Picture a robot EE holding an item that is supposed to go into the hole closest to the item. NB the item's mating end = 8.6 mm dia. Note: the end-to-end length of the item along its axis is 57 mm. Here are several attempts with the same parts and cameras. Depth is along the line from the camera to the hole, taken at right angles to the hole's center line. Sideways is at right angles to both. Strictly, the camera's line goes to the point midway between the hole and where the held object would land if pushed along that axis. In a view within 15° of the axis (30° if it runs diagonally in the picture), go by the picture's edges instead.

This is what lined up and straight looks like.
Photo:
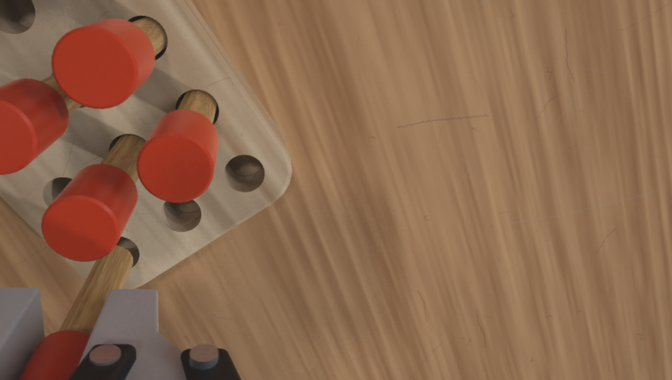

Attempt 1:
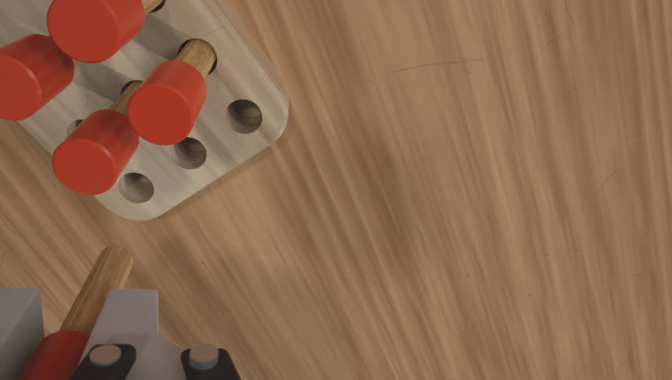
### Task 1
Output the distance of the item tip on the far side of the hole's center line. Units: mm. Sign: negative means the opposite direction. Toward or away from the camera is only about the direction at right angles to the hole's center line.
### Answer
5

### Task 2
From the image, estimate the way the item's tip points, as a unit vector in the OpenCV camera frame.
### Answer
[-0.15, -0.37, 0.92]

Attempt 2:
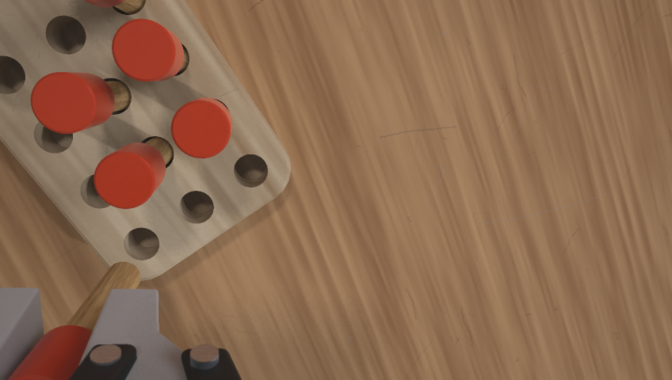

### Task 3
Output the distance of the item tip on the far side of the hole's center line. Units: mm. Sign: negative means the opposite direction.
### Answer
1

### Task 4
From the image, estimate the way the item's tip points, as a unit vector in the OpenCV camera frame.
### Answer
[-0.12, -0.23, 0.96]

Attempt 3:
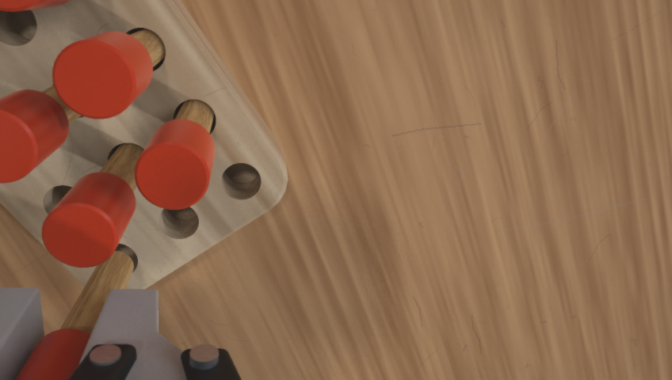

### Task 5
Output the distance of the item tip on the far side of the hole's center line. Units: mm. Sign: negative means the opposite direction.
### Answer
-1

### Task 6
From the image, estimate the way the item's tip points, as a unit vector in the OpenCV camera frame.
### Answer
[-0.15, -0.32, 0.93]

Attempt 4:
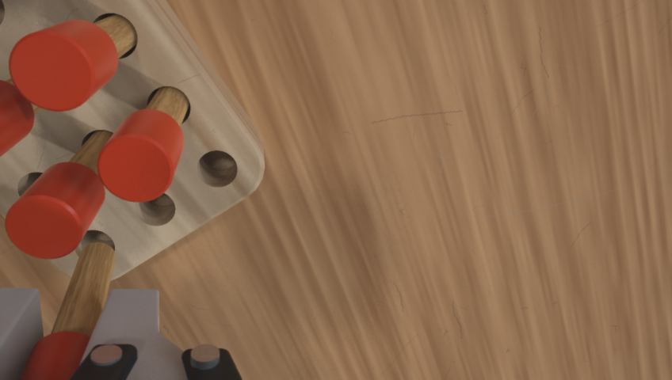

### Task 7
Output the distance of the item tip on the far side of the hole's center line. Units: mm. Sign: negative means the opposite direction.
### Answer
-2

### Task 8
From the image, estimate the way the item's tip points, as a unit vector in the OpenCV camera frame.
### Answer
[-0.24, -0.39, 0.89]

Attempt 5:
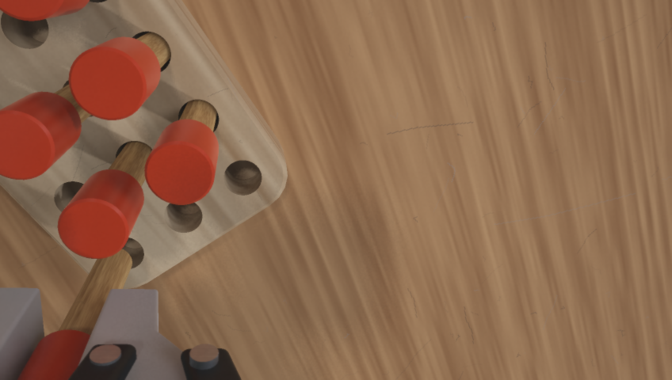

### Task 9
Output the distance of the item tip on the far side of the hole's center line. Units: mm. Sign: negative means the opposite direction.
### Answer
-3

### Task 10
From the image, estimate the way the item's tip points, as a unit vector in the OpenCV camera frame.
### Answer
[-0.16, -0.35, 0.92]

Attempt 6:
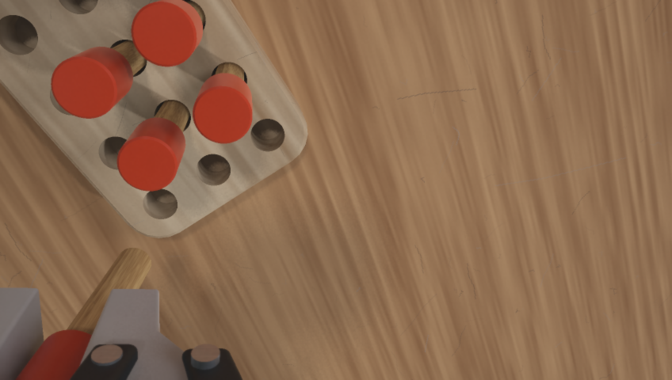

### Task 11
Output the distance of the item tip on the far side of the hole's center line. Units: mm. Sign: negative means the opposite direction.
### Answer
4

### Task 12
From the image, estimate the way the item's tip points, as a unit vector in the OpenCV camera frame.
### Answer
[-0.05, -0.35, 0.94]

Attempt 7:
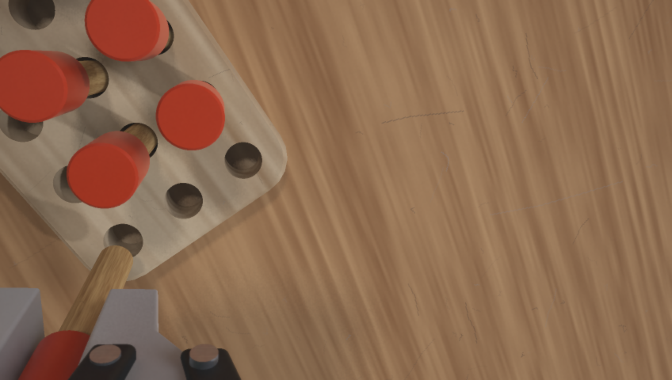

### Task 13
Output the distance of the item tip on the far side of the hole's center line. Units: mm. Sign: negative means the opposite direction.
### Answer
1

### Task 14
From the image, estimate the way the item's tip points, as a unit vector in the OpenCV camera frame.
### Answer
[-0.15, -0.37, 0.92]
